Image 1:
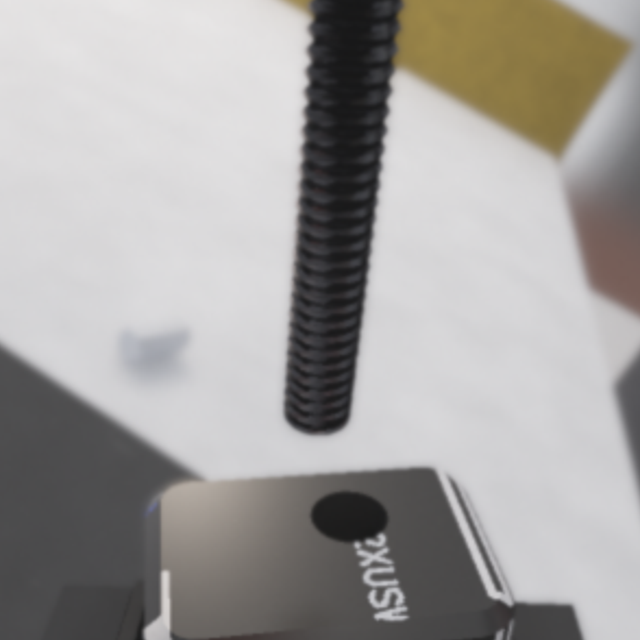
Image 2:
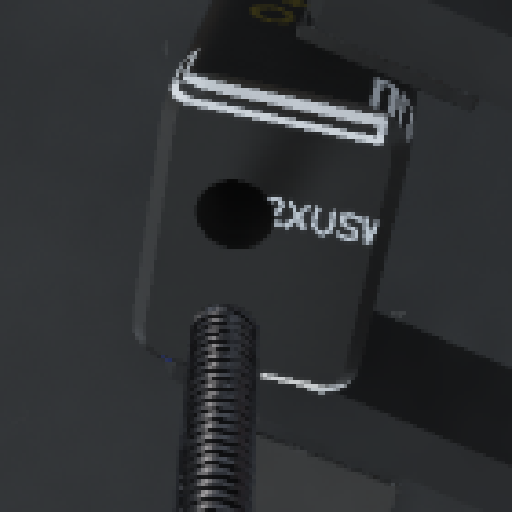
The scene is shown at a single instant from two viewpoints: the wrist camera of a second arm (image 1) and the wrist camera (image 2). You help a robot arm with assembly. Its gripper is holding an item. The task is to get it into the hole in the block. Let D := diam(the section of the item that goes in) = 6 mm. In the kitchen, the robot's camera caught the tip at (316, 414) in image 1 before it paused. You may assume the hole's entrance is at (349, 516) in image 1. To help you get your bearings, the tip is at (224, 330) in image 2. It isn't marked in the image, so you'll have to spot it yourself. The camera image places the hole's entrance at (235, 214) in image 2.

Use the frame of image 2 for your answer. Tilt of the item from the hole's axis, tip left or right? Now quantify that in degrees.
left, 7.3°
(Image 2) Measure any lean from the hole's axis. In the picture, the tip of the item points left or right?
left
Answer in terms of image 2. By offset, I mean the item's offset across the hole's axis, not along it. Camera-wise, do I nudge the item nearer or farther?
nearer
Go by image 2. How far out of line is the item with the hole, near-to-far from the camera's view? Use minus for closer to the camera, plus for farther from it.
+3.7 mm
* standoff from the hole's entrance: 13.1 mm
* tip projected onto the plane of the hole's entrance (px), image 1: (311, 532)
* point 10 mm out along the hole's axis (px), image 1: (356, 429)
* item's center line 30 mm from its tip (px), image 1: (350, 58)
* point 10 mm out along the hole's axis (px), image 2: (216, 270)
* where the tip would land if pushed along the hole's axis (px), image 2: (247, 254)
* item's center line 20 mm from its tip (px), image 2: (215, 479)
